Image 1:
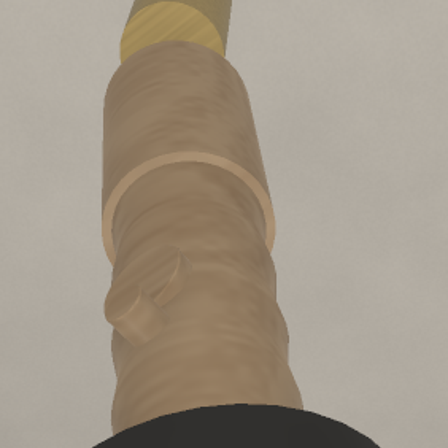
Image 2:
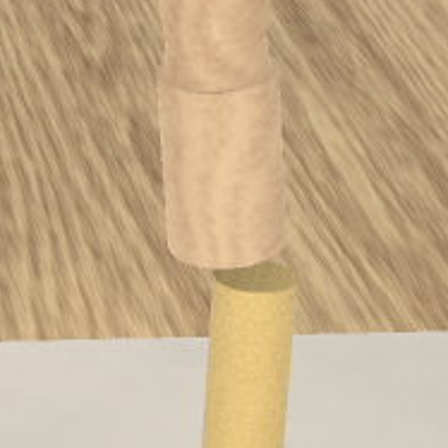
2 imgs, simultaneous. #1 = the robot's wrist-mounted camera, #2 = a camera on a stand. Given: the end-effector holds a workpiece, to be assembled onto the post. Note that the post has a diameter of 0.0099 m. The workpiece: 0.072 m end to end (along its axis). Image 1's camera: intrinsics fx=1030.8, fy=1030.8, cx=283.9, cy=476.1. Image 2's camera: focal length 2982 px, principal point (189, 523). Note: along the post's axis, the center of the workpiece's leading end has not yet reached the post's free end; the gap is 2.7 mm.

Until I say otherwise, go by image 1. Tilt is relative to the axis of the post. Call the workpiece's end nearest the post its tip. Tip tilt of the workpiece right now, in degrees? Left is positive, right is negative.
+7°
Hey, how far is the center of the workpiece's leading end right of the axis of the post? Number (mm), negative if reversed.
2
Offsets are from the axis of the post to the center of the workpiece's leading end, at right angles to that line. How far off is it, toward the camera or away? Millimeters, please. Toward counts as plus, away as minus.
-4 mm
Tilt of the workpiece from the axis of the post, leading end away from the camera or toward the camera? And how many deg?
1° toward
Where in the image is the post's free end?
(172, 56)
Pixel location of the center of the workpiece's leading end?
(177, 113)
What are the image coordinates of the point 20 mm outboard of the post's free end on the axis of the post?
(151, 145)
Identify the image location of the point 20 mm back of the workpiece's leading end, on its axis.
(188, 220)
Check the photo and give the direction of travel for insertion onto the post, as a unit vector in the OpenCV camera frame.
[0.00, -0.66, 0.75]
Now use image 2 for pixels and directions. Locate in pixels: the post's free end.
(255, 276)
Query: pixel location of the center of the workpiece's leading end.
(227, 244)
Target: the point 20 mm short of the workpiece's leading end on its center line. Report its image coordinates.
(218, 85)
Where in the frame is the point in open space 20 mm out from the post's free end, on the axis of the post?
(267, 114)
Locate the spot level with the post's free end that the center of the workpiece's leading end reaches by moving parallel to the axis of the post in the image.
(225, 265)
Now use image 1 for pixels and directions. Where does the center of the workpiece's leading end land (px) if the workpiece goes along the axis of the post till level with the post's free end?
(179, 102)
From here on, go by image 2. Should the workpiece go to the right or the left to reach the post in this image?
The right
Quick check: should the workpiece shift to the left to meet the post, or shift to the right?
It should shift to the right.
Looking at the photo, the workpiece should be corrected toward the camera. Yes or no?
Yes
